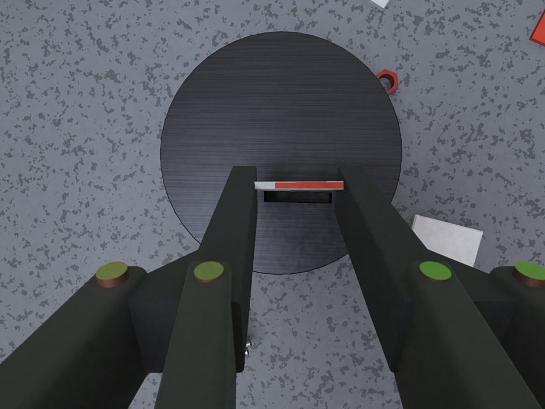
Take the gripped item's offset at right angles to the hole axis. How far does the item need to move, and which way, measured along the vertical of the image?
3.5 mm toward the bottom
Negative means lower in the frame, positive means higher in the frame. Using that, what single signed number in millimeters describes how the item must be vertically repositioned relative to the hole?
-3.5 mm
